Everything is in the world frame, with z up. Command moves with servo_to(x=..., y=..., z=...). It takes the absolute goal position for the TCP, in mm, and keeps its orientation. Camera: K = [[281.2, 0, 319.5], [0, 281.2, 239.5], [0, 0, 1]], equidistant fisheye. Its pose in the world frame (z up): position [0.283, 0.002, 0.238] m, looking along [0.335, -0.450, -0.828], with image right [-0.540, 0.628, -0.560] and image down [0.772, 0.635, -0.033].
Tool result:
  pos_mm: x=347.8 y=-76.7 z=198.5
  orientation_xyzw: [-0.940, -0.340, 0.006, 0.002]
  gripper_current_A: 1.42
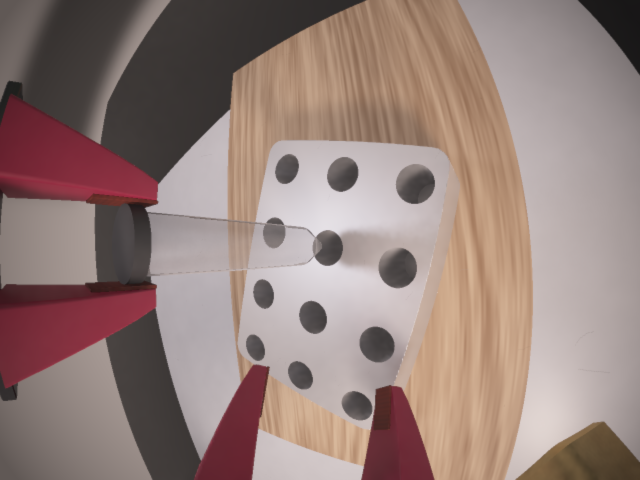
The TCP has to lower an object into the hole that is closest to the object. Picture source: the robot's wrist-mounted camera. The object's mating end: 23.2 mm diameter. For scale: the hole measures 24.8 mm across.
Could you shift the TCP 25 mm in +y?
servo_to(x=347.8, y=-51.7, z=198.5)
